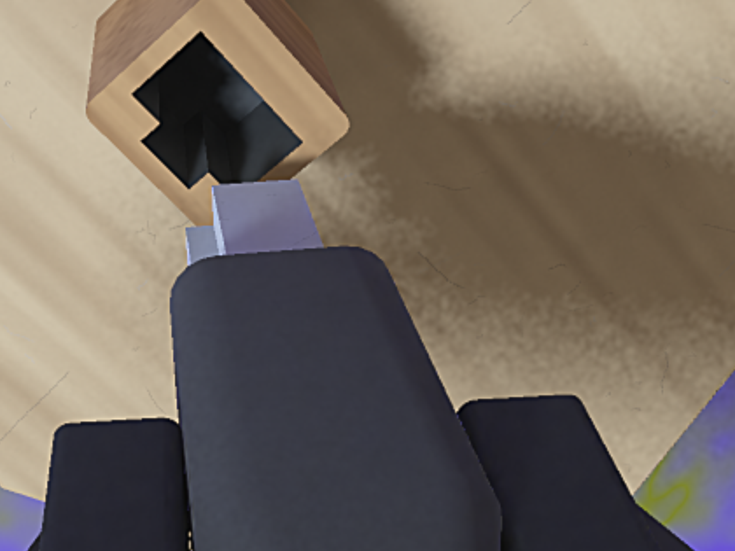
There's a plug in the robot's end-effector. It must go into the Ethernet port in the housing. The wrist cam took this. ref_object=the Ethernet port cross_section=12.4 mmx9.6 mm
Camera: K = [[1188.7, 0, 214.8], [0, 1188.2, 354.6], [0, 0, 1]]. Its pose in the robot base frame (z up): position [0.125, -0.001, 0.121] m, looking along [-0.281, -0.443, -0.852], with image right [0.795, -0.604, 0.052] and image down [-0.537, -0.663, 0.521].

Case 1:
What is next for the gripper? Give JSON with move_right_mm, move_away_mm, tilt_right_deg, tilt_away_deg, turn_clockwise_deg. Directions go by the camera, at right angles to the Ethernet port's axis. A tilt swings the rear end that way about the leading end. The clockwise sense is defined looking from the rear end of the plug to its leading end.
{"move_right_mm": -1.2, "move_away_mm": -8.9, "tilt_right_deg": -2, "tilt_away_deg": 1, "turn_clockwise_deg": -39}

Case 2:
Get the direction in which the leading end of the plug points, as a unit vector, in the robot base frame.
[-0.04, 0.00, -1.00]

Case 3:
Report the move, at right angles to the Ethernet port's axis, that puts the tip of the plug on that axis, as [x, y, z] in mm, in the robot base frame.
[3.0, 8.4, 0.0]

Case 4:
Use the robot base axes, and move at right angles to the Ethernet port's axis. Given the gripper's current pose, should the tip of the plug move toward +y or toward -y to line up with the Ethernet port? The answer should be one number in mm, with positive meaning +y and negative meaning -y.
8

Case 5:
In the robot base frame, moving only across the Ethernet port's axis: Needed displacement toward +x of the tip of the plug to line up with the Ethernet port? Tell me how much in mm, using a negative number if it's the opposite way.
3
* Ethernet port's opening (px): [218, 118]
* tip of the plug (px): [256, 249]
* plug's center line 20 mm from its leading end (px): [291, 381]
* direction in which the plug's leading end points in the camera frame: [-0.08, -0.50, 0.86]
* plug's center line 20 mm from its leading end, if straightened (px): [281, 388]
